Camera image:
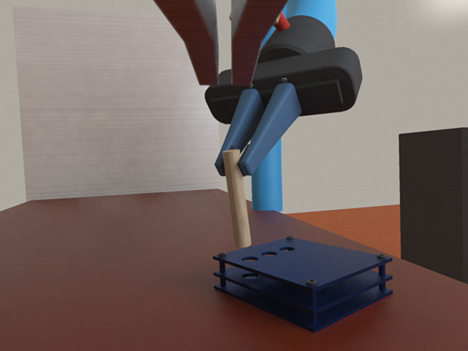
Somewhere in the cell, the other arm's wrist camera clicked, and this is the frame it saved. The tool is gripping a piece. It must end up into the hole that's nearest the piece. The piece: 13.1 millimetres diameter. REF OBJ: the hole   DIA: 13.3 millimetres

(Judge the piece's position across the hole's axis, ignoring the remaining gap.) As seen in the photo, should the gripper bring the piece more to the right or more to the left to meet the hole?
It should bring it more to the right.
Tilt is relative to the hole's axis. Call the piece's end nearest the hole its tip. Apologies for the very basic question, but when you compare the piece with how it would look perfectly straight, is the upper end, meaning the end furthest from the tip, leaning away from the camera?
No
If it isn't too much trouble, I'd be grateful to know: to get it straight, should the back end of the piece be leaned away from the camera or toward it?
Away
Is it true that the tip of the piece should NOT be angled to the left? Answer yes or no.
no
